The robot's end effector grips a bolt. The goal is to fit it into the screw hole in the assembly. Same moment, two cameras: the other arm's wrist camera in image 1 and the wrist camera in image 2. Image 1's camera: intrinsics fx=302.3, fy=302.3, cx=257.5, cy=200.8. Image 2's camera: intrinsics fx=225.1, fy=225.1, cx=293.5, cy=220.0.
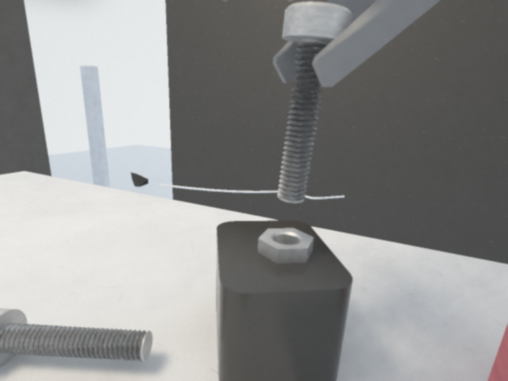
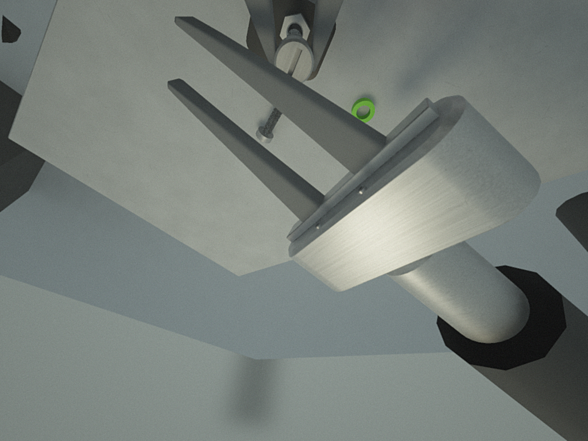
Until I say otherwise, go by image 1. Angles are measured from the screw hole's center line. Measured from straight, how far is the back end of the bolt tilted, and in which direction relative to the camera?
4°, toward the camera
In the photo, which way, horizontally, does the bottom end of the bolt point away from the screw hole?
Left
